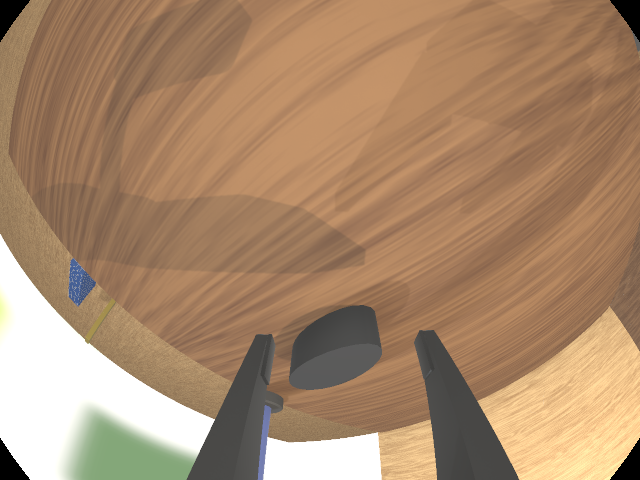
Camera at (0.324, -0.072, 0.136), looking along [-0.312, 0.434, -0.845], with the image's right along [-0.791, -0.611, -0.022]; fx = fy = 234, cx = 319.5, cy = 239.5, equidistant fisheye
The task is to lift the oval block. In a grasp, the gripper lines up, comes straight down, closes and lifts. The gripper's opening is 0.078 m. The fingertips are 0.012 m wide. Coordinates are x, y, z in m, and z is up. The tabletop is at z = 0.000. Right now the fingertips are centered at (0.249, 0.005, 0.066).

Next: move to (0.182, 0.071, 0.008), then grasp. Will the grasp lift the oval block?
No.

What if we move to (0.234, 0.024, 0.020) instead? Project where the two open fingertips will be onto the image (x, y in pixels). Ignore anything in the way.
(289, 306) and (393, 304)

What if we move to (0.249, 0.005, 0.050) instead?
(278, 317) and (409, 315)
